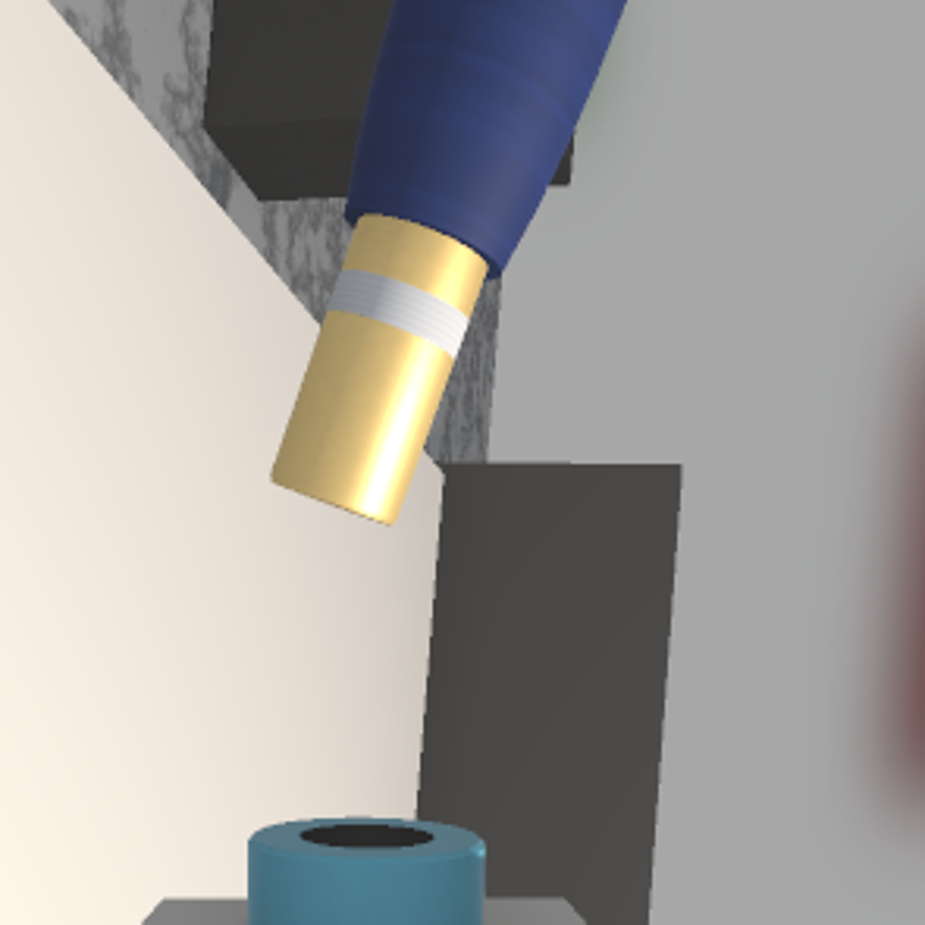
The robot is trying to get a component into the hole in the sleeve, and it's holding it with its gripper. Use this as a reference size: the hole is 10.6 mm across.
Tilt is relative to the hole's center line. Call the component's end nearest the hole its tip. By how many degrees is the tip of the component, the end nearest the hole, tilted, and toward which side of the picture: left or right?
19° to the left
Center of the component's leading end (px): [331, 504]
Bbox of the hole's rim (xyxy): [299, 824, 434, 848]
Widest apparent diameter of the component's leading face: 127 px
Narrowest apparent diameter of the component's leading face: 4 px
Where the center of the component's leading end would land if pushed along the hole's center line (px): [327, 837]
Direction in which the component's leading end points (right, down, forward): [-0.34, 0.93, 0.13]
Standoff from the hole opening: 25 mm
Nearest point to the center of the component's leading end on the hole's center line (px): [371, 506]
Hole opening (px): [366, 835]
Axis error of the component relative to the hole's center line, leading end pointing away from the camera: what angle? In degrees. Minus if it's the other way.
4
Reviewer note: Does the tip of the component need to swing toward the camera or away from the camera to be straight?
The tip needs to swing 4° toward the camera.
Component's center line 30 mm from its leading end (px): [471, 106]
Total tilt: 19°
